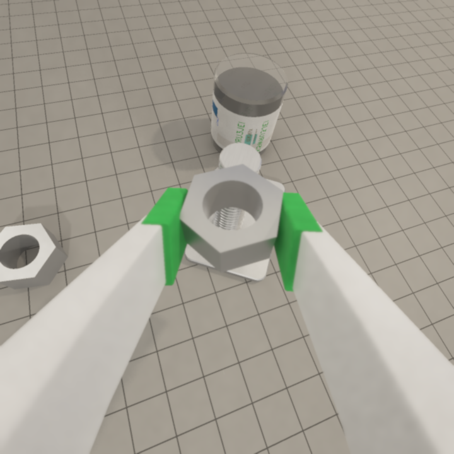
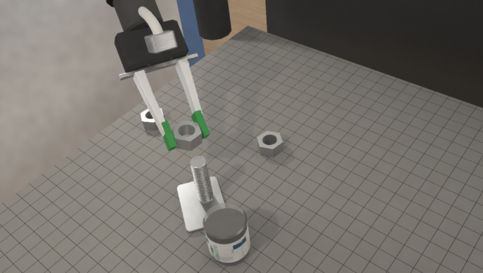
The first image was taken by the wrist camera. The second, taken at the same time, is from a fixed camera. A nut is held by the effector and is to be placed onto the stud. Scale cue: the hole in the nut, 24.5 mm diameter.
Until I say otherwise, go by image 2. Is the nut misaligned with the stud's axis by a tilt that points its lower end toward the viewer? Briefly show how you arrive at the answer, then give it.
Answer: Lower end at [187, 140]
20 mm back along its center line: [186, 130]
If it were straight, that would be at [185, 130]
The difference has a component of 0.5 px toward the viewer
At about 0.47 px/mm, that's 0.5 / 0.47 = 1.1 mm
Its tail end leans asin(1.1 / 20) = 3° that way, so its lower end points away from the viewer
Answer: No
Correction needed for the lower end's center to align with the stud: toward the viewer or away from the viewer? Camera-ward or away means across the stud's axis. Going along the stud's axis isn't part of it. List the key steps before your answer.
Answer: Image 2: lower end at [187, 140], stud at [198, 161]
Image 1: lower end at [231, 229], stud at [240, 158]
Let g be the gap along the axis, d the offset away from image 2's camera, and s the offset to the right in image 2
s ≈ -8.0 mm
In image 2 it looks 33.1 mm out along the axis: 0.7 g + 0.72 d + 0.01 s = 33.1
In image 1 it looks -32.1 mm out along the axis: 0.64 g - 0.76 d + 0.09 s = -32.1
Solving: g = 2.6 mm, d = 43.5 mm
Answer: Toward
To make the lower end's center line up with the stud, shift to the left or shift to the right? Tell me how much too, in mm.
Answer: Right, 8.0 mm
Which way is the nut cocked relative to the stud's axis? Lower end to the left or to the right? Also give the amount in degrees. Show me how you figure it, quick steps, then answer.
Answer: Lower end at [187, 140]
20 mm back along its center line: [186, 130]
If it were straight, that would be at [185, 130]
The difference has a component of 1.5 px to the right
At about 0.71 px/mm, that's 1.5 / 0.71 = 2.1 mm
Its tail end leans asin(2.1 / 20) = 6° that way, so its lower end points to the left
Answer: Left, 6°
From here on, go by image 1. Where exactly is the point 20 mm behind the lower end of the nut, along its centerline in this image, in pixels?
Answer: [232, 204]
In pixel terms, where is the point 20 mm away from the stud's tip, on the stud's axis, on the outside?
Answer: [246, 131]
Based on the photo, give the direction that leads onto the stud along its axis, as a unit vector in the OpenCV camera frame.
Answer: [-0.09, 0.43, 0.90]
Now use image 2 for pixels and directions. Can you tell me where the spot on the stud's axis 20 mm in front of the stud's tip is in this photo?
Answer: [195, 151]
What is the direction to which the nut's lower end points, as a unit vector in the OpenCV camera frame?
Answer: [-0.03, 0.70, 0.71]
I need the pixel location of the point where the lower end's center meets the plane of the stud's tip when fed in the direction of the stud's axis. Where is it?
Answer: [187, 141]
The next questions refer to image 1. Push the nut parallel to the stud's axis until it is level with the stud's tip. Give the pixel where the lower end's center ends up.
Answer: [230, 231]
